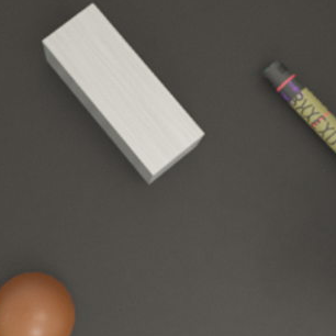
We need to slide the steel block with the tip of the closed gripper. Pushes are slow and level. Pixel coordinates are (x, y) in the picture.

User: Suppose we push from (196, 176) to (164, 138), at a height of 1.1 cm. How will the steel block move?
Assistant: It slides along with almost no turn.
